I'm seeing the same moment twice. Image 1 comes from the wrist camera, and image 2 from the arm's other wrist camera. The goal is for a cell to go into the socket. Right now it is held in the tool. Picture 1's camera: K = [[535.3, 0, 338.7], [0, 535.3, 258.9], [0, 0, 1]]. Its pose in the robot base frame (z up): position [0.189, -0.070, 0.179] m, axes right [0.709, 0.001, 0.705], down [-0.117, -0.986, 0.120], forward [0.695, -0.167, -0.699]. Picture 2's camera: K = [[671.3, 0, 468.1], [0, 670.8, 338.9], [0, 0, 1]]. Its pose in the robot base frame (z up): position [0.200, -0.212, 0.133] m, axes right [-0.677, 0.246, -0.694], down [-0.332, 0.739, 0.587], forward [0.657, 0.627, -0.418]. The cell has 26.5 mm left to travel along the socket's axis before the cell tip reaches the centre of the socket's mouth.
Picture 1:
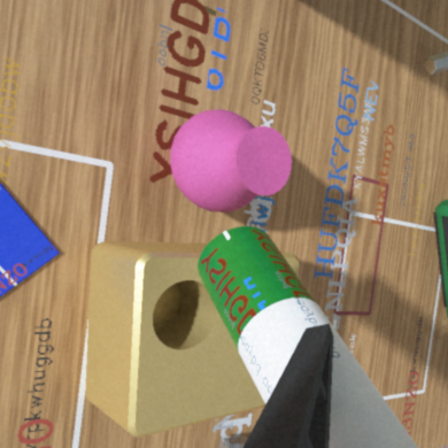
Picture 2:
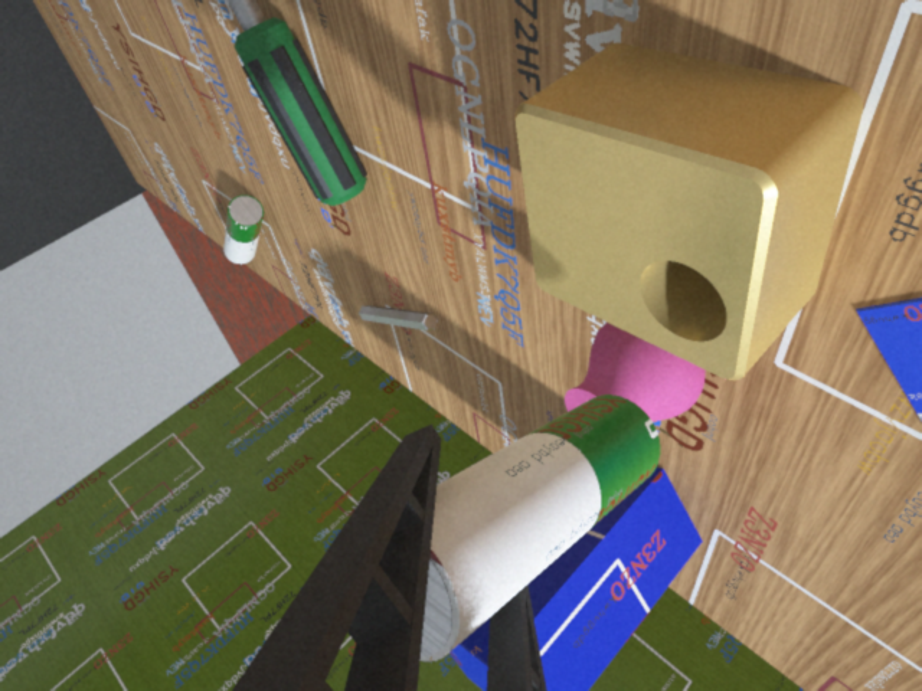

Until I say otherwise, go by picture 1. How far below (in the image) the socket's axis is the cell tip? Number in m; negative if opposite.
-0.019

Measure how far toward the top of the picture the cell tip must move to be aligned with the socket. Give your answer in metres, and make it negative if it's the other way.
-0.019

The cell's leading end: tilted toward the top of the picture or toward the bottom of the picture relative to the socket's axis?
up

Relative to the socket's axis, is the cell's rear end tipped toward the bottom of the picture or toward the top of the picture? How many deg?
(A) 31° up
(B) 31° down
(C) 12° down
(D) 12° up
B

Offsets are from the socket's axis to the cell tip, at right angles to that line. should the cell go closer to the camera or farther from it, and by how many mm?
farther from the camera, 7 mm

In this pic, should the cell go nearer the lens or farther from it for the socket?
Farther
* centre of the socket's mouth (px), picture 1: (186, 315)
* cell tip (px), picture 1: (236, 258)
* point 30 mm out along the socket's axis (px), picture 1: (243, 336)
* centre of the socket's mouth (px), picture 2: (681, 302)
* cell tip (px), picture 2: (615, 439)
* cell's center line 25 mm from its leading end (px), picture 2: (559, 479)
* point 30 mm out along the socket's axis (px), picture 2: (597, 386)
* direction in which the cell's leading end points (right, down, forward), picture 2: [0.61, -0.19, 0.77]
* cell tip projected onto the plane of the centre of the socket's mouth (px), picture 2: (682, 367)
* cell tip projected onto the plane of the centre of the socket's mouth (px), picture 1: (185, 247)

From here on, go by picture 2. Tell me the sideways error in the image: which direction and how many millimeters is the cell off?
Right, 10 mm

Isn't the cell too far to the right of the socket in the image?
Yes
